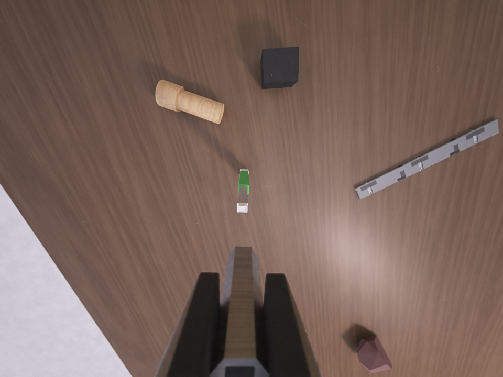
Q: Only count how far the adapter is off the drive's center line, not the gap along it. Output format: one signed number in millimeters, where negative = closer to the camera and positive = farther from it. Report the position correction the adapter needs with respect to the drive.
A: -7.8
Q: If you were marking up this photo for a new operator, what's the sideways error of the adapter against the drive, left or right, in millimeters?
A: Right, 1.5 mm
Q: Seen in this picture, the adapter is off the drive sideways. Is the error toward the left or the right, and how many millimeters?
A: Toward the right, 1.5 mm
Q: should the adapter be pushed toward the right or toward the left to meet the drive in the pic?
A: toward the left
